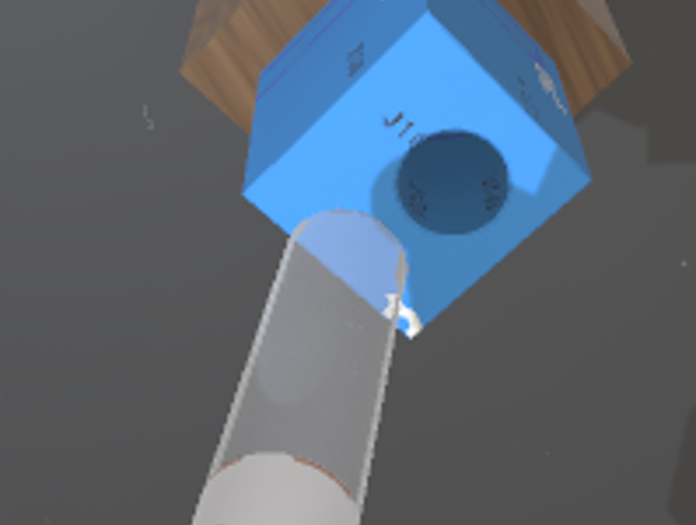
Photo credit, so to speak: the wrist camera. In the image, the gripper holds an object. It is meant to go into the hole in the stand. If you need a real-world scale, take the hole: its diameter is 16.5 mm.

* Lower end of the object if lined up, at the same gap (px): (465, 272)
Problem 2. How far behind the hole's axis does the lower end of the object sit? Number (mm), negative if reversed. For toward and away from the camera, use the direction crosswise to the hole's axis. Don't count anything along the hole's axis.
-2.6
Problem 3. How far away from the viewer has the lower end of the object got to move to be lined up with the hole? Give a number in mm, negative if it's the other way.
2.6
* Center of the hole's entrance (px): (453, 185)
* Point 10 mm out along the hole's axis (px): (457, 216)
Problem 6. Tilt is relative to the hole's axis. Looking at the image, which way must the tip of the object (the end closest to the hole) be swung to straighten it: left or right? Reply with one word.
left
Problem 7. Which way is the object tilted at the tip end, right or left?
Right
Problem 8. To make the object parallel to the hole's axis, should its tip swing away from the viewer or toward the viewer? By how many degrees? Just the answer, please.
0°
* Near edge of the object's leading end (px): (342, 211)
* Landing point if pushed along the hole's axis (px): (347, 175)
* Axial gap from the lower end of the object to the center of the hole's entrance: 26.6 mm
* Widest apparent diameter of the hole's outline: 112 px
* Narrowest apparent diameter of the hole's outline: 104 px
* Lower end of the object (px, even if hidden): (346, 261)
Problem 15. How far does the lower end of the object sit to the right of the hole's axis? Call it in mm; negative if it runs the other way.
-15.4
